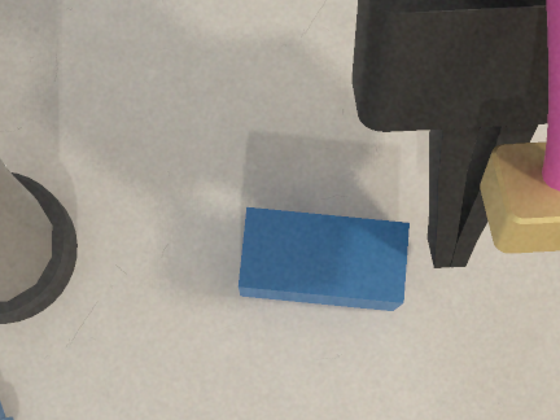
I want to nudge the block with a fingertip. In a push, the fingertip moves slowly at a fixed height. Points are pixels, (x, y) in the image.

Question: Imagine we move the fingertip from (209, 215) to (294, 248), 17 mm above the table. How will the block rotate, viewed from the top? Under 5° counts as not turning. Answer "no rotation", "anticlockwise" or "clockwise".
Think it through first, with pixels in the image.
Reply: In the image, it goes mostly right.
The center of mass is at (322, 260).
The push's line passes through the center of mass.
Pushing right, through the center of mass, slides it with almost no turn.
Answer: no rotation
